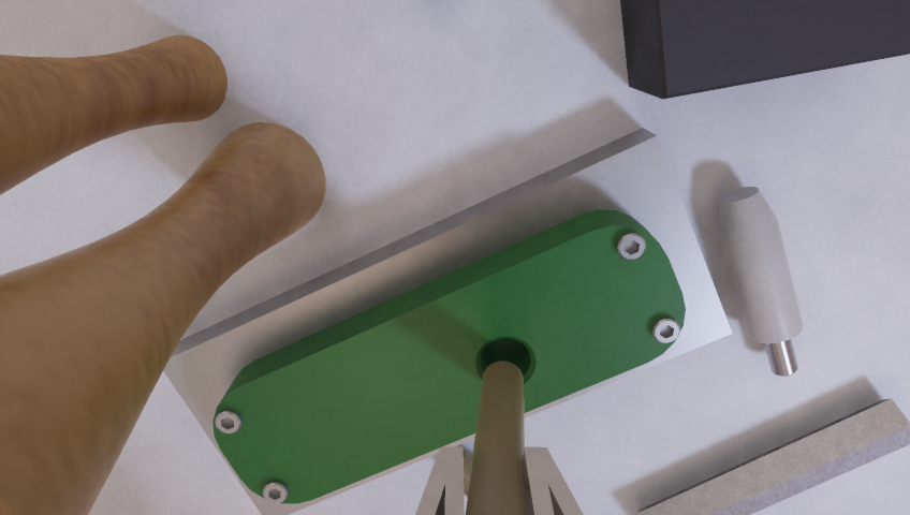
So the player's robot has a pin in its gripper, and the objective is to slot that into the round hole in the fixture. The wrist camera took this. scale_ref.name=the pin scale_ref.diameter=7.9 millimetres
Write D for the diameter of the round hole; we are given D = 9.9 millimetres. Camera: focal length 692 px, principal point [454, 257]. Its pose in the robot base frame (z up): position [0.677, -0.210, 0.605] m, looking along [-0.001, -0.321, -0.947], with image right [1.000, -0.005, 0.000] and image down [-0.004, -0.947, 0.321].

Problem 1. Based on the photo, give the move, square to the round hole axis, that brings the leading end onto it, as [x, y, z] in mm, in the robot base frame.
[0.7, 2.0, 0.0]
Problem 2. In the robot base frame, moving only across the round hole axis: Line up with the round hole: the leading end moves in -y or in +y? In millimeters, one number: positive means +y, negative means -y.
+2.0
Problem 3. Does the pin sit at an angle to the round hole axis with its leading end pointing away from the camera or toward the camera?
Away
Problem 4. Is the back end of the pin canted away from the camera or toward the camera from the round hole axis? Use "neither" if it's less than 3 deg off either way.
Toward
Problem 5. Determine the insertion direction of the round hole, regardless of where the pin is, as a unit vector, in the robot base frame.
[0.00, 0.00, -1.00]
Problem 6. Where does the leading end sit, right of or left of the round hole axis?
Left
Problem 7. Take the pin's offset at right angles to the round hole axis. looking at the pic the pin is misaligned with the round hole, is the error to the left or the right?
to the left
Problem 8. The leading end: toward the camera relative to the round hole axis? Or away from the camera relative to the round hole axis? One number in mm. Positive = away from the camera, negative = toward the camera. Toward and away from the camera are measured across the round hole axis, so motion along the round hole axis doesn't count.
+1.9
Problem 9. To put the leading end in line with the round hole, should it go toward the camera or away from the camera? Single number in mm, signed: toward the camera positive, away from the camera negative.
+1.9
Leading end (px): [502, 379]
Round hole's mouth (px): [505, 363]
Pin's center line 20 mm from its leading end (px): [500, 430]
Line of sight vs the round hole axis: 28 deg
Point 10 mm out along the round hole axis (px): [509, 388]
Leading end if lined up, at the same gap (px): [506, 370]
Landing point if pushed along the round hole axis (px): [501, 372]
